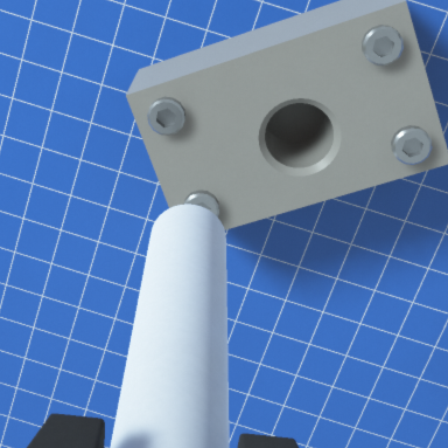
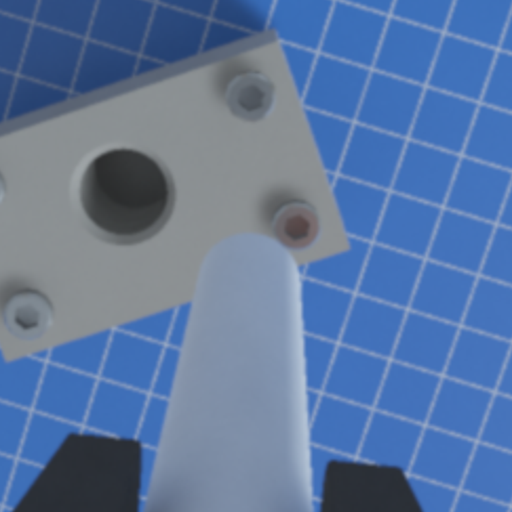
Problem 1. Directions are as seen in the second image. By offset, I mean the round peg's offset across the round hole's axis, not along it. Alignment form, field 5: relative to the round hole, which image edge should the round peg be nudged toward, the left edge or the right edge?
Left edge
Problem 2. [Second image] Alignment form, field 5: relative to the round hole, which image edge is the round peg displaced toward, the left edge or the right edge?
Right edge
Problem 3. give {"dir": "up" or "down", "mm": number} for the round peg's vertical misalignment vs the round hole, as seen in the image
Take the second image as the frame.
{"dir": "up", "mm": 1.1}
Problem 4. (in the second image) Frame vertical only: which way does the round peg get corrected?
Toward the bottom
